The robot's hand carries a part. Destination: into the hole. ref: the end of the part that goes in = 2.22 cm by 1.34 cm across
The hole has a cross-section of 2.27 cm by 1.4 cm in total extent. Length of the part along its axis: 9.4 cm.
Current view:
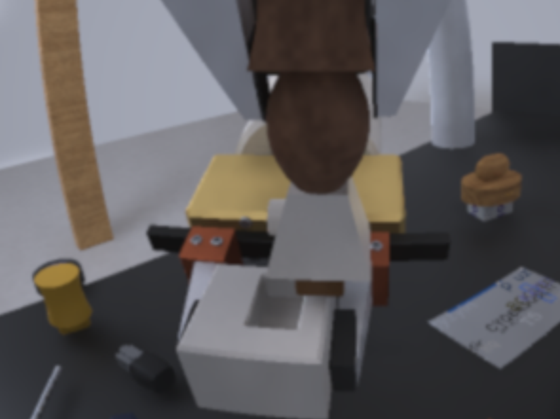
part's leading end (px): (322, 274)
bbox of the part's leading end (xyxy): [297, 253, 345, 296]
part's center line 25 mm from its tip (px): (320, 201)
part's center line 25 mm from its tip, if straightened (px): (317, 202)
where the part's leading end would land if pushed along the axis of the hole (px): (323, 280)
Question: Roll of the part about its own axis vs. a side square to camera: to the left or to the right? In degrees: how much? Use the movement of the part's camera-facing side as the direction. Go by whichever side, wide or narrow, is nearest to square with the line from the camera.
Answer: left, 5 degrees
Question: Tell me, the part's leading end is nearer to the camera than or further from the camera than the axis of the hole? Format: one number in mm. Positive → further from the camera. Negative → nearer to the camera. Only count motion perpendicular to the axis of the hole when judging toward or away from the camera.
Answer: 7.3
